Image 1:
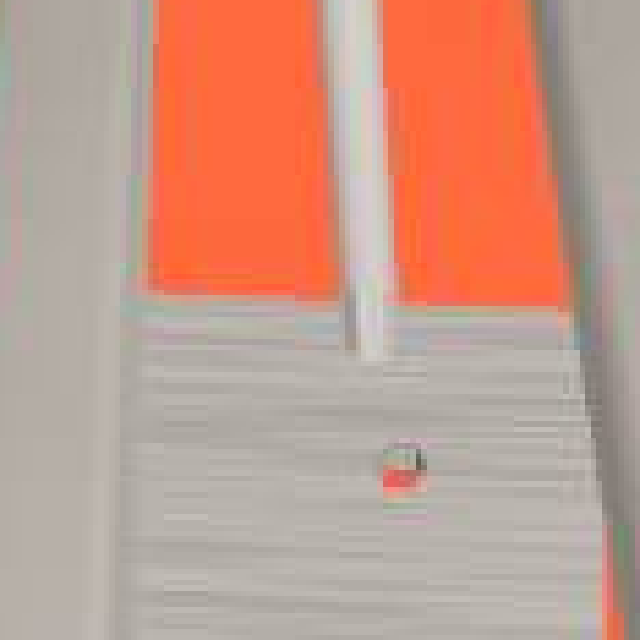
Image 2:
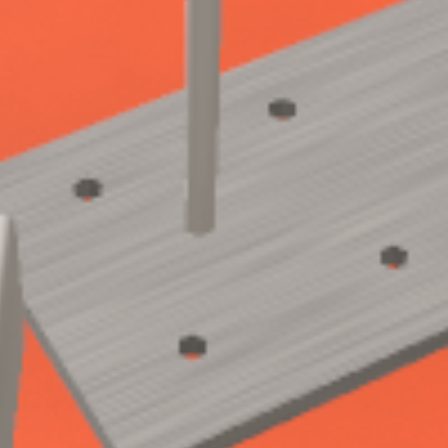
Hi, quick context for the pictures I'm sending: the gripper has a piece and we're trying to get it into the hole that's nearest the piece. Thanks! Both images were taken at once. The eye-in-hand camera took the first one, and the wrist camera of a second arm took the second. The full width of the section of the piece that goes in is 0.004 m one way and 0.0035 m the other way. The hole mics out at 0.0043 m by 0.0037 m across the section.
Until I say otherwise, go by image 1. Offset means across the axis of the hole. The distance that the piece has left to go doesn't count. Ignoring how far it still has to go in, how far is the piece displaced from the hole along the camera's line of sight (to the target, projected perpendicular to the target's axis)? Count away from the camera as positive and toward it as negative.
-1.2 mm

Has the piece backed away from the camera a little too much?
No

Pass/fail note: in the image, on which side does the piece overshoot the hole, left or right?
Left

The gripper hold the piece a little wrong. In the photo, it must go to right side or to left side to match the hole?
Right side
